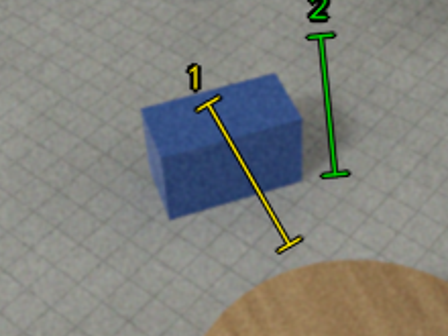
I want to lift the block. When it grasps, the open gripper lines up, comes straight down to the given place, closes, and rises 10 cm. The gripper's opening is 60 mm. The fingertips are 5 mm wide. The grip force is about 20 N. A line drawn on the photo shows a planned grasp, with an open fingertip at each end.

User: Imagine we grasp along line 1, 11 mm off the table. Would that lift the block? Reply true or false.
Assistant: true
